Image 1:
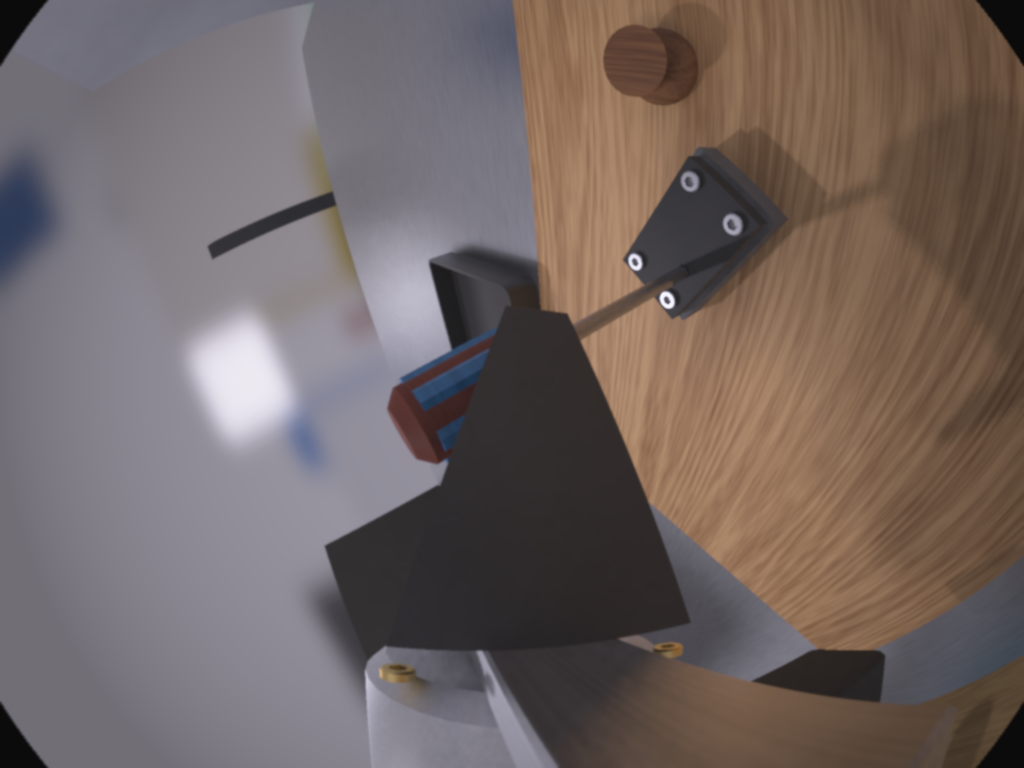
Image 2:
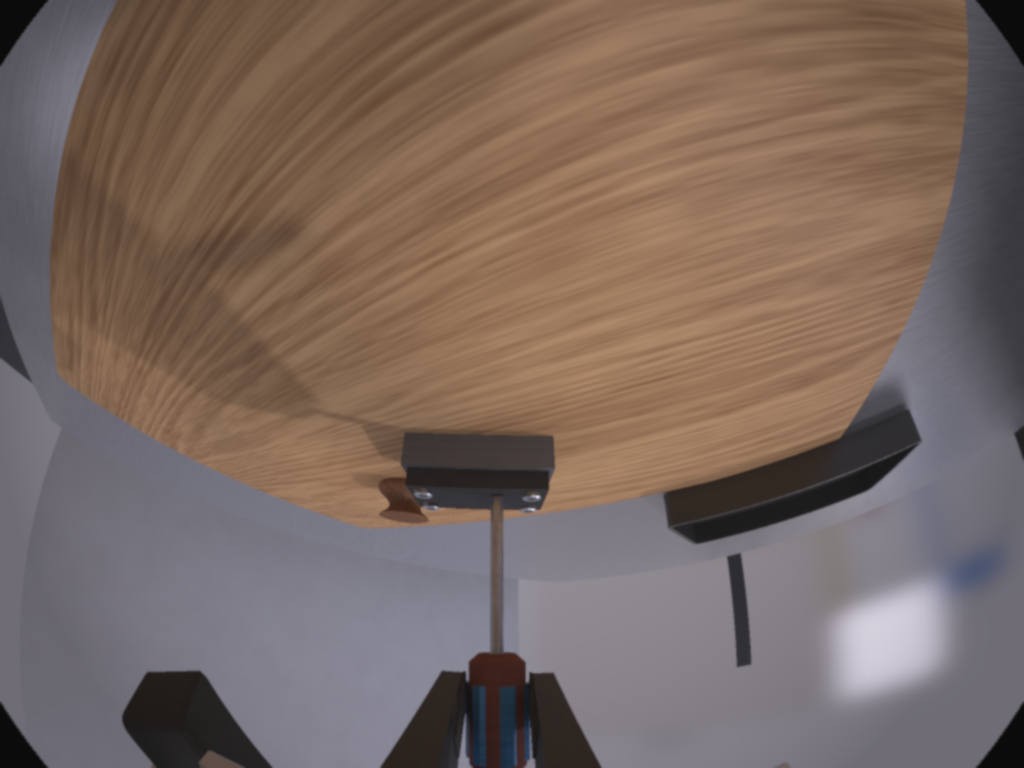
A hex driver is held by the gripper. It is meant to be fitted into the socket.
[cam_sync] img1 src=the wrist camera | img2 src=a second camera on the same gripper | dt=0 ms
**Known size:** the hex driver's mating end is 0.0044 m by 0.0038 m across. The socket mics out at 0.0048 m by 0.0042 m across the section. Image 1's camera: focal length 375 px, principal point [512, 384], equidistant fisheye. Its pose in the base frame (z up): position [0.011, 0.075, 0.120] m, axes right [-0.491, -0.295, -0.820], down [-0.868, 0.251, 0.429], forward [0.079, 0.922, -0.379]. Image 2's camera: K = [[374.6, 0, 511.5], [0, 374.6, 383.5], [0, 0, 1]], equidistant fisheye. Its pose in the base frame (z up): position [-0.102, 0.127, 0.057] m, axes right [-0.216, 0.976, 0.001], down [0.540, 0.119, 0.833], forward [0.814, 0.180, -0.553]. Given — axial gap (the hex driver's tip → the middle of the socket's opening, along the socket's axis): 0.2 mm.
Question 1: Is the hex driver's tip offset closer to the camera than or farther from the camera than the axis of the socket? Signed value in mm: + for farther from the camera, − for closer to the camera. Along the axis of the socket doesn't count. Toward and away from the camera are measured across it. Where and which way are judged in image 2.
0
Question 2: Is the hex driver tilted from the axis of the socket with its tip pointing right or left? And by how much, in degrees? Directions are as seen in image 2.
0 degrees
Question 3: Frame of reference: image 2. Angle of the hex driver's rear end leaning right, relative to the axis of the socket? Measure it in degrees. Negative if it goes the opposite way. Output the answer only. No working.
0
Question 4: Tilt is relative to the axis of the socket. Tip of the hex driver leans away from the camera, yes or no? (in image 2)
Yes
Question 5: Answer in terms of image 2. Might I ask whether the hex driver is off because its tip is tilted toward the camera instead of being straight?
No
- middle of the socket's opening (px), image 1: [683, 271]
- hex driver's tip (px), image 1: [683, 271]
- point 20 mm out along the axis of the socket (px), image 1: [646, 288]
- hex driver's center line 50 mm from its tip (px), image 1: [575, 333]
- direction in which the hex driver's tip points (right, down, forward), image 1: [0.79, -0.47, 0.38]
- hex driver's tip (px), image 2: [497, 496]
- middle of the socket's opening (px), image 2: [497, 495]
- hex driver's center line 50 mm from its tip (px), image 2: [497, 640]
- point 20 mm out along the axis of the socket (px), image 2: [496, 551]
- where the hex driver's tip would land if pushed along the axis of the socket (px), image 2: [497, 495]
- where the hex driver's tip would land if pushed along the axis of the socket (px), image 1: [683, 271]
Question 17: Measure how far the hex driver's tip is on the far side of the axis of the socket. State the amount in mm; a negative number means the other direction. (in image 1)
0
